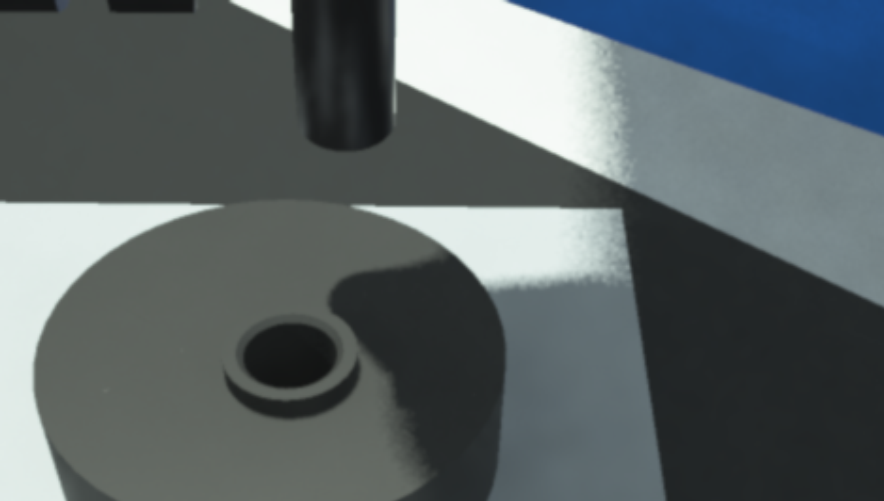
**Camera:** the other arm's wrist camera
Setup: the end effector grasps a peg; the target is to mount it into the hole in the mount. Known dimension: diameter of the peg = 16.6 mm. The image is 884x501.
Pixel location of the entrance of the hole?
(289, 350)
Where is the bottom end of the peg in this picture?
(346, 119)
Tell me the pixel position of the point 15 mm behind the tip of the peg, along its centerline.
(344, 44)
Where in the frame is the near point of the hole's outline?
(291, 384)
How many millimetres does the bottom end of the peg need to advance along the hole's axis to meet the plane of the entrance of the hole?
33.0 mm
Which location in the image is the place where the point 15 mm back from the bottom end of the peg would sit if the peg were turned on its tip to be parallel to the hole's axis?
(343, 40)
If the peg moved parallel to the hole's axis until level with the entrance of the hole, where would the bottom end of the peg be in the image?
(352, 268)
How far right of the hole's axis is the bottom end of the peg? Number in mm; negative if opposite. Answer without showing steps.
12.4
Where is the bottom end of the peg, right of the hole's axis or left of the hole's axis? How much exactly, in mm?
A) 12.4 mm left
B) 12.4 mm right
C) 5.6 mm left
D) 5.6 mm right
B
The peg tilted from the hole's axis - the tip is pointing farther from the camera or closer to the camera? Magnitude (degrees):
5 degrees farther
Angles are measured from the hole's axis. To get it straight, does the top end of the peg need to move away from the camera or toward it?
Away
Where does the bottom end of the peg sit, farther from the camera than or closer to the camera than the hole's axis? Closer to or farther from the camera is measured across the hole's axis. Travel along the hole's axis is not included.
Farther
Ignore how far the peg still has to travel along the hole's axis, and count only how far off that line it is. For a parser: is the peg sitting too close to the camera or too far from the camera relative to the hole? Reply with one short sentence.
It is too far from the camera.
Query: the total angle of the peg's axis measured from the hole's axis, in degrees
5
